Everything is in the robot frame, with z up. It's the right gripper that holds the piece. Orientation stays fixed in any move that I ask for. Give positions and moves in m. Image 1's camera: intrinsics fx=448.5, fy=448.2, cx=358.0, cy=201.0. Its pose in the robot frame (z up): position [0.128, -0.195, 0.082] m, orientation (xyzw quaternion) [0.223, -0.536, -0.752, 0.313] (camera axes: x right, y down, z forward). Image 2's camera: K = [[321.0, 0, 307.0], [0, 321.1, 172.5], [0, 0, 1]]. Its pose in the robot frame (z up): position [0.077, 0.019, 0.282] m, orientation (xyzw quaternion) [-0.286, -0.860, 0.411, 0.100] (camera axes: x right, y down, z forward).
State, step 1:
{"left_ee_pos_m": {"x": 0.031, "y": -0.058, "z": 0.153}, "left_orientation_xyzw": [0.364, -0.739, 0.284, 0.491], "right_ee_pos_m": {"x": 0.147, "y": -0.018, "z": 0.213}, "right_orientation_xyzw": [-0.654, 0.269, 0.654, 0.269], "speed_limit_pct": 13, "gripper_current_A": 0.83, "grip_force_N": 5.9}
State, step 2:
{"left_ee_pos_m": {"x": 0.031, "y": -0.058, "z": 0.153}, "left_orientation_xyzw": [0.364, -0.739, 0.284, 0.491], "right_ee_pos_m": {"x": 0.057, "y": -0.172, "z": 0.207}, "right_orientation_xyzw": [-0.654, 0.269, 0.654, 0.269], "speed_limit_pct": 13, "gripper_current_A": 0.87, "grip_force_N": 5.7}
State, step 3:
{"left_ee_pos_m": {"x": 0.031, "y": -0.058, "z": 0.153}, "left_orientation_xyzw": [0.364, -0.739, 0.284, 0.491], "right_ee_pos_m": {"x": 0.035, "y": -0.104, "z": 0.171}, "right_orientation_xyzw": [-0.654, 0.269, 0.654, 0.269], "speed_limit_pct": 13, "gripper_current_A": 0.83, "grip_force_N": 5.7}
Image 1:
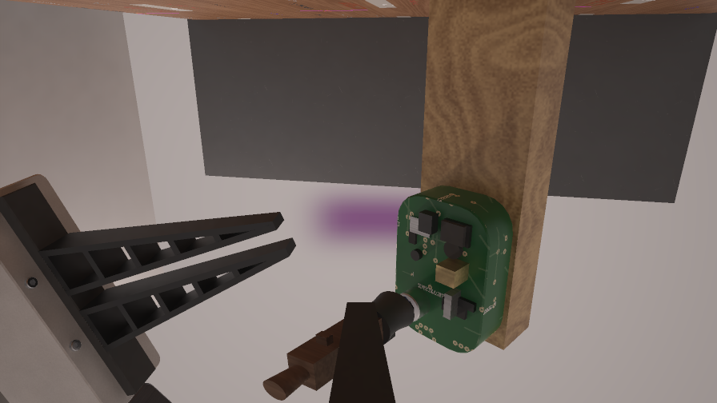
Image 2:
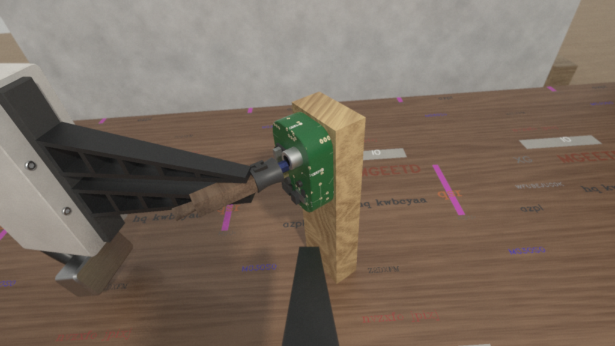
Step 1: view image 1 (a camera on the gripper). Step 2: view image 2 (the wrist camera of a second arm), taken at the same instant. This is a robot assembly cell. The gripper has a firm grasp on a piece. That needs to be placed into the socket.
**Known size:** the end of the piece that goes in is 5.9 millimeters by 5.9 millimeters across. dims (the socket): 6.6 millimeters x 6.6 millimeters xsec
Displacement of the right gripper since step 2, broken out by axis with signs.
{"x": -0.022, "y": 0.068, "z": -0.036}
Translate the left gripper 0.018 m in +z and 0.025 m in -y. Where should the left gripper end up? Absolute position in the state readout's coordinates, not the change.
{"x": 0.031, "y": -0.083, "z": 0.171}
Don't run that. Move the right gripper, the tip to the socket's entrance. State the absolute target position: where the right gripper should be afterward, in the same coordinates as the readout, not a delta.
{"x": 0.034, "y": -0.105, "z": 0.173}
